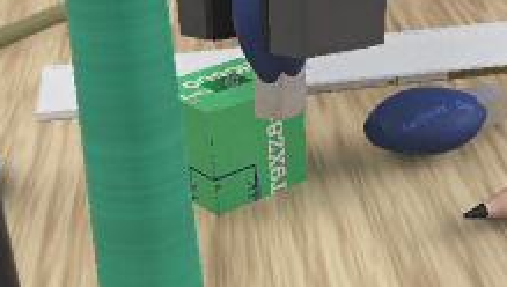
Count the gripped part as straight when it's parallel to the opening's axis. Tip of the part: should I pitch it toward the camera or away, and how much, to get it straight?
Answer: Away, 9°
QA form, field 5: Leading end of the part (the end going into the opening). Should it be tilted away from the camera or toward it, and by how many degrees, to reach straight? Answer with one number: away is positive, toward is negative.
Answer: 9°
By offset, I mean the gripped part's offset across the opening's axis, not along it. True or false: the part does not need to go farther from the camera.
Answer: False
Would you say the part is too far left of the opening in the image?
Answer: No
